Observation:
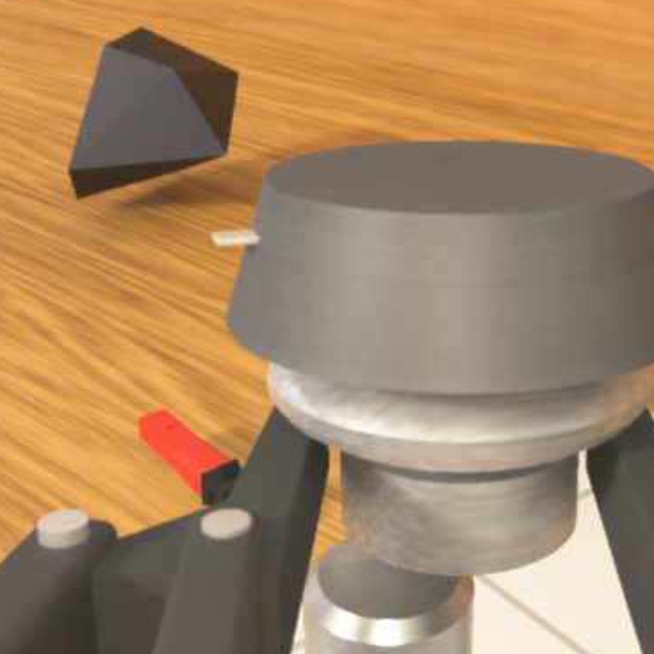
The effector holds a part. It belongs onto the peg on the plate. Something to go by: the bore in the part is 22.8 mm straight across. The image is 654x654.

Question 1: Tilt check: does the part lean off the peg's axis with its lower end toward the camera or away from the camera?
toward

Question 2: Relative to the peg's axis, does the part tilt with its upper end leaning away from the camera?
yes

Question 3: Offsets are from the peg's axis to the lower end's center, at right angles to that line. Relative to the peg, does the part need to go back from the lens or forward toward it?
Forward toward the lens, 3 mm.

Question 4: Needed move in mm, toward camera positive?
3 mm

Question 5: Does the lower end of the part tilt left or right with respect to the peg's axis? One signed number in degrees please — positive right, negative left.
1

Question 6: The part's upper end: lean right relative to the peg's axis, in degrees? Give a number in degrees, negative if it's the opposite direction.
-1

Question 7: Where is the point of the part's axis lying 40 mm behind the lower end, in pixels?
(460,211)

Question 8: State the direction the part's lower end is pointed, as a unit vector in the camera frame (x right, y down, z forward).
[0.00, 0.97, 0.25]

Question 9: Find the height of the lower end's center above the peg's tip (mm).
7 mm

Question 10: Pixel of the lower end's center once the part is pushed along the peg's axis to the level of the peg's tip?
(457,559)
